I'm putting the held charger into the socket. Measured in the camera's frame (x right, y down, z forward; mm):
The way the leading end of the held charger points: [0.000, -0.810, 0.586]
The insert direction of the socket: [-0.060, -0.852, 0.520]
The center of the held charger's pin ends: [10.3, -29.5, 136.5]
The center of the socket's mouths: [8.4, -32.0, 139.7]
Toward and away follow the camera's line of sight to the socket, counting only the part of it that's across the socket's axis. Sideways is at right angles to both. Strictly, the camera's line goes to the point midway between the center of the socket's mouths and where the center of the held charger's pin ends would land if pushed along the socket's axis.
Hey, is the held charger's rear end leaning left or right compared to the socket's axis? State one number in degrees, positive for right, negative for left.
-3
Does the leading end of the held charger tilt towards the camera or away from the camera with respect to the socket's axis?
away
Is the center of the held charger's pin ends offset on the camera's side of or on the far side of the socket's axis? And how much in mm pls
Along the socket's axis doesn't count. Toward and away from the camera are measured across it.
1.2 mm to the camera's side
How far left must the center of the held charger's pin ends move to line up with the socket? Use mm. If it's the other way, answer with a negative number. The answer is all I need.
+1.8
